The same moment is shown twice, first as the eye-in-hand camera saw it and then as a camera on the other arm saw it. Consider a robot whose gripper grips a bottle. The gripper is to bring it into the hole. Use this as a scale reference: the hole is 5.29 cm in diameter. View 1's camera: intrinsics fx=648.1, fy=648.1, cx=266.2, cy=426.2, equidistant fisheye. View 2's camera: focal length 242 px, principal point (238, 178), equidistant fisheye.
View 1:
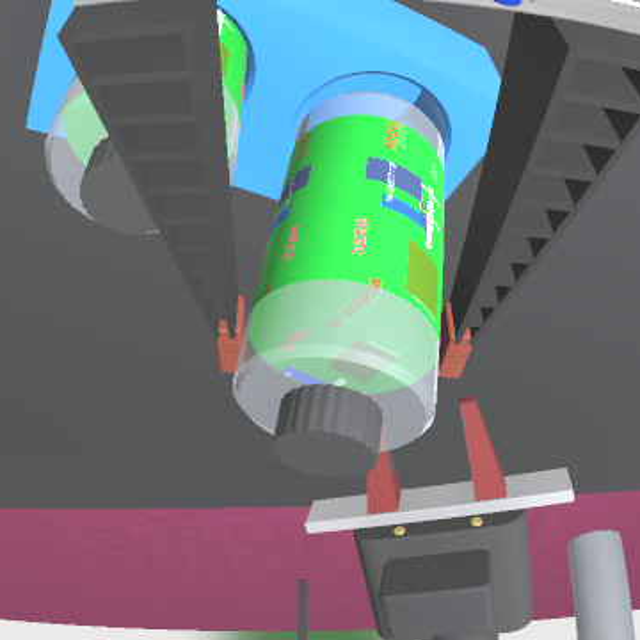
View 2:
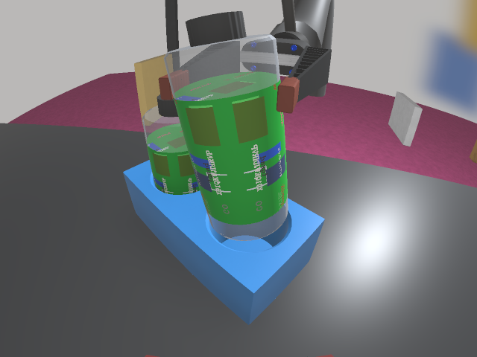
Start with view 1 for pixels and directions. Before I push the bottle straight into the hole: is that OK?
Not yet. Tilt the bottle's tail end 10 degrees to the right, pivoting on its leading end. Then push it straight in.
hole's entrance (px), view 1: (370, 141)
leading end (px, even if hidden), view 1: (370, 149)
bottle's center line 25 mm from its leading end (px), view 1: (363, 196)
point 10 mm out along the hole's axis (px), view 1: (373, 158)
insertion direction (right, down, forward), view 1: [0.03, -0.87, 0.50]
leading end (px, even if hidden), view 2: (248, 212)
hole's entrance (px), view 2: (248, 218)
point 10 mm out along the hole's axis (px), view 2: (249, 206)
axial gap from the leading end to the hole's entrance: 0.0049 m
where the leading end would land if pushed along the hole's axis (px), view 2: (248, 217)
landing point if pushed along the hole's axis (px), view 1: (368, 141)
